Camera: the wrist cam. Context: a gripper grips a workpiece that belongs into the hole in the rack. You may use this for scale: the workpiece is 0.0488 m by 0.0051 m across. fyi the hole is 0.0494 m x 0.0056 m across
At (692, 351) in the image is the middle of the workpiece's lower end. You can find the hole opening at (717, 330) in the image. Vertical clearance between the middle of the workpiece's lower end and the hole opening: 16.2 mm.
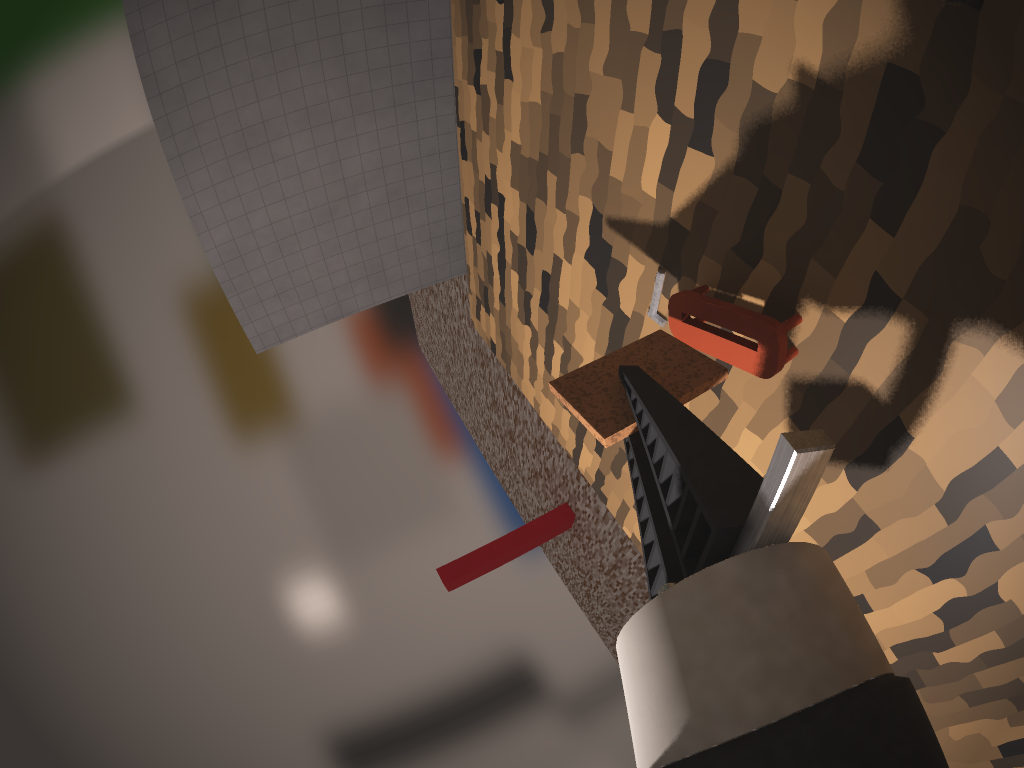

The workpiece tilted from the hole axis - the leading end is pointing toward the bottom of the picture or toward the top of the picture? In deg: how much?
0°
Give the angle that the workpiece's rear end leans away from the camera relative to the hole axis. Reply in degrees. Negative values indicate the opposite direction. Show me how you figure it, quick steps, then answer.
If it were straight, the workpiece would be seen about 49° from end-on
It's seen about 56° from end-on
Its rear end leans 56 - 49 = 7° further from the camera, so its leading end points nearer to the camera
Answer: 7
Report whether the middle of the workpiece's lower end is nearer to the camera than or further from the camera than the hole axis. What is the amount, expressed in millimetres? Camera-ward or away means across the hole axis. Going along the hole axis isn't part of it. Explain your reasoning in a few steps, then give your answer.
Leading end at (692, 351), hole at (717, 330)
Gap along the axis ≈ 16.2 mm
Pushed straight in, it lands at (713, 340)
Its miss has a component of 8.2 px further from the camera
Scale that way ≈ 1.38 px/mm
Offset = 8.2 / 1.38 = 5.9 mm
Answer: 5.9 mm further
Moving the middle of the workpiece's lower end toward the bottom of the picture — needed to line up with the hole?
no
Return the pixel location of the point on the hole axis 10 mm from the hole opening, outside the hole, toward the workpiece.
(704, 337)
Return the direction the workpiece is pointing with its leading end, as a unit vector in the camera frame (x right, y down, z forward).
[0.89, -0.41, 0.19]
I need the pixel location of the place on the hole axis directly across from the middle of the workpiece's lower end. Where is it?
(696, 341)
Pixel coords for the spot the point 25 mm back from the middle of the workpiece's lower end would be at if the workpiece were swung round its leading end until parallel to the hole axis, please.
(656, 370)
